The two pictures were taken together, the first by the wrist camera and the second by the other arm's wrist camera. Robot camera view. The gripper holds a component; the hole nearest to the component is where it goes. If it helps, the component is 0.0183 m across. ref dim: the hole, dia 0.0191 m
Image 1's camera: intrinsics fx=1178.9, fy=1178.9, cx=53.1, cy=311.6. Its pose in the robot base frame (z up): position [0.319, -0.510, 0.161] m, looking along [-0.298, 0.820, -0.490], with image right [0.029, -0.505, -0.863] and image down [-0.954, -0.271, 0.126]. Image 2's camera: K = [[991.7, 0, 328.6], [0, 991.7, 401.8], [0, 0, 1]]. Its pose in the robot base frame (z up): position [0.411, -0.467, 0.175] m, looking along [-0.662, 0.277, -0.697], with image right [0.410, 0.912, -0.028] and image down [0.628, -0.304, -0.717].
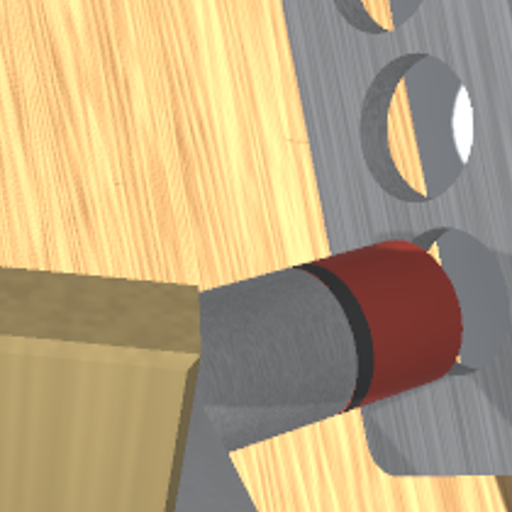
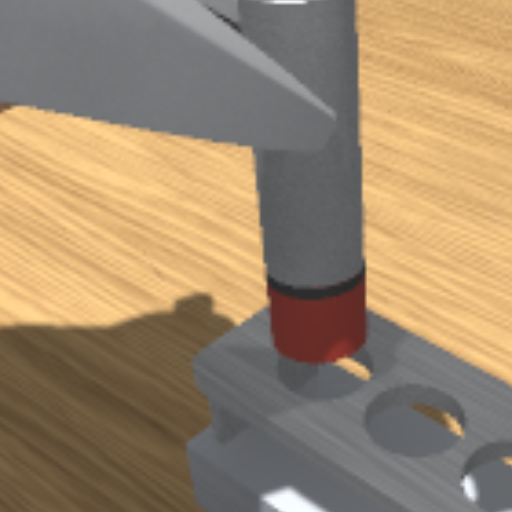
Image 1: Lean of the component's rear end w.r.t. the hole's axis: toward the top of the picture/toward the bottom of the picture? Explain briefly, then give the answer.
Leading end at [408, 311]
30 mm back along its center line: [210, 372]
If it were straight, that would be at [215, 345]
The difference has a component of 26.5 px toward the bottom of the picture
At about 8.92 px/mm, that's 26.5 / 8.92 = 3.0 mm
Its rear end leans asin(3.0 / 30) = 6° that way, so its leading end points toward the top of the picture
So: down
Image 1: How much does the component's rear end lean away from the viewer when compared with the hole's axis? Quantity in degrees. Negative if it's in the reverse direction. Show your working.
Leading end at [408, 311]
30 mm back along its center line: [210, 372]
If it were straight, that would be at [215, 345]
The difference has a component of 11.8 px away from the viewer
At about 5.35 px/mm, that's 11.8 / 5.35 = 2.2 mm
Its rear end leans asin(2.2 / 30) = 4° that way, so its leading end points toward the viewer
So: 4
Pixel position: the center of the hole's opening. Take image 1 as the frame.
[447, 301]
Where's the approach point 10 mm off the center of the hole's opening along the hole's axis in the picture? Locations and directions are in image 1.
[391, 311]
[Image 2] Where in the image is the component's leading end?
[319, 337]
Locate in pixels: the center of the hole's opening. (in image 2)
[324, 366]
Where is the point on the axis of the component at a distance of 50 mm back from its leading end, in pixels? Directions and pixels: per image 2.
[302, 79]
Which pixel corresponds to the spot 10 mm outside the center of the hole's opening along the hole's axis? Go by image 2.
[323, 327]
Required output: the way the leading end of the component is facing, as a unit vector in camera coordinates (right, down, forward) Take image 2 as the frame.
[0.05, 0.80, 0.60]
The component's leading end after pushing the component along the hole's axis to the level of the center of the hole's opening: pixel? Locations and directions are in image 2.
[321, 367]
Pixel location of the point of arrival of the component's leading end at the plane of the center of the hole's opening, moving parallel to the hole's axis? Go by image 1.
[452, 303]
